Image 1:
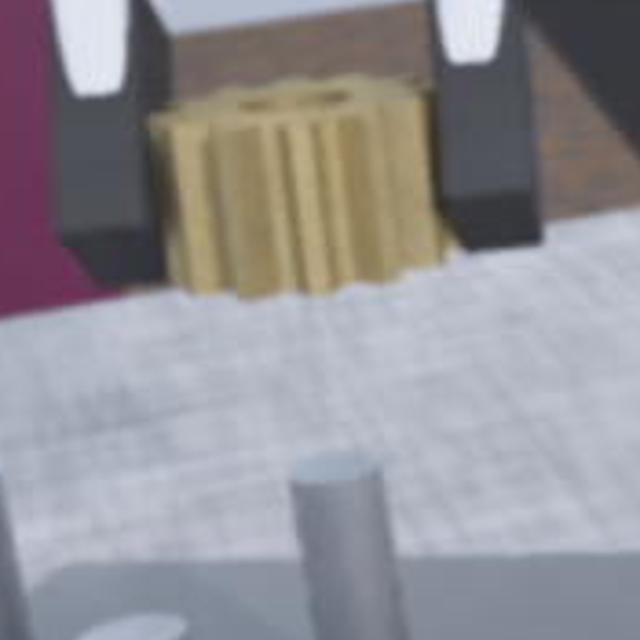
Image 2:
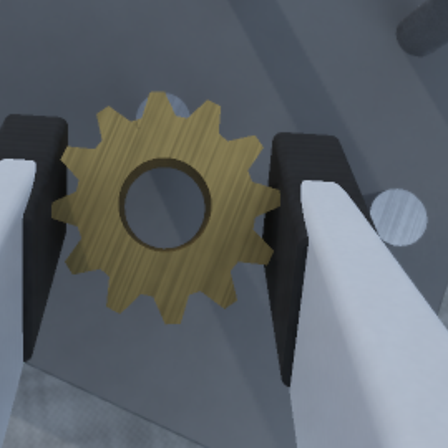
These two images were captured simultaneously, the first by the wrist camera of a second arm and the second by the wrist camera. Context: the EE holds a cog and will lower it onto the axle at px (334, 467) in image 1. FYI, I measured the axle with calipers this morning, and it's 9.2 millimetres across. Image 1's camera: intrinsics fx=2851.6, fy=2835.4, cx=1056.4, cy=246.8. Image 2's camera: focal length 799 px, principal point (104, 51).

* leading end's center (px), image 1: (315, 264)
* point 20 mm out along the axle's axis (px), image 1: (302, 274)
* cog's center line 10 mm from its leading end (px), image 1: (303, 170)
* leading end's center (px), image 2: (164, 207)
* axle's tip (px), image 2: (163, 119)
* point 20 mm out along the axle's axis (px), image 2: (167, 99)
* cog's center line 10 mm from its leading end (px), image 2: (164, 205)
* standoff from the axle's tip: 17.0 mm
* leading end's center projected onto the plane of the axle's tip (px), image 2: (161, 211)
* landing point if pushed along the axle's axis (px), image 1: (341, 421)
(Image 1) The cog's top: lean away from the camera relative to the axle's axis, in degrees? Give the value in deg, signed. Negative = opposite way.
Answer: 0.7
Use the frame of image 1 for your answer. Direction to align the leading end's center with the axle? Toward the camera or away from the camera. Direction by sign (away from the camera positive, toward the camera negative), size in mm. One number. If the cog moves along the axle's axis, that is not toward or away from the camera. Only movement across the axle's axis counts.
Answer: -15.4
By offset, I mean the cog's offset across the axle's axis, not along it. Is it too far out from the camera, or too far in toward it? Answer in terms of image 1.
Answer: Too far out from the camera, 15.4 mm.
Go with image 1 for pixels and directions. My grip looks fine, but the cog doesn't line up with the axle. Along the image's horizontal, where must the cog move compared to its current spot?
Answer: To the left of it.
